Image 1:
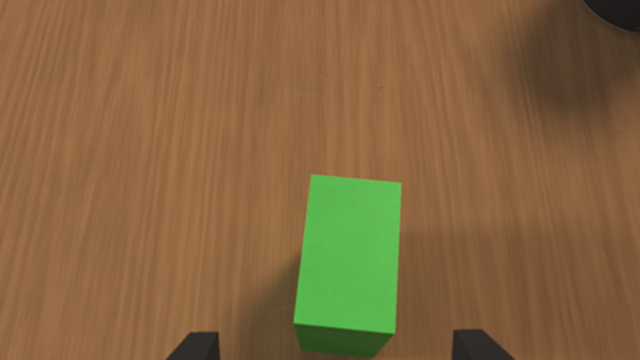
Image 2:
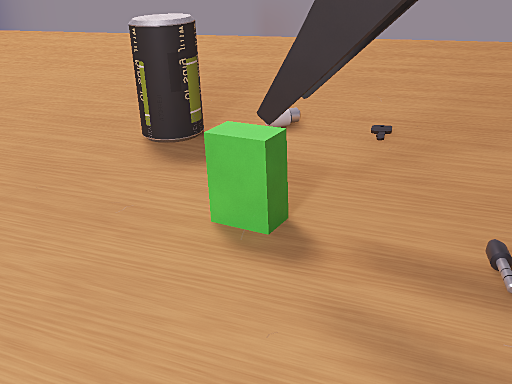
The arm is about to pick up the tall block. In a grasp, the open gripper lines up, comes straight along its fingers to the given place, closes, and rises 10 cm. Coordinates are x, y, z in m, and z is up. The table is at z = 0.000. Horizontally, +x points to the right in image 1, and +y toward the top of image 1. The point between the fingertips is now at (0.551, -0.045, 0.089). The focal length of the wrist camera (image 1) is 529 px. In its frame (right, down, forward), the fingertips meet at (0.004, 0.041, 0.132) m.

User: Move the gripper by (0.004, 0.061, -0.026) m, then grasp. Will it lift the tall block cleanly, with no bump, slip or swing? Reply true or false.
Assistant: true
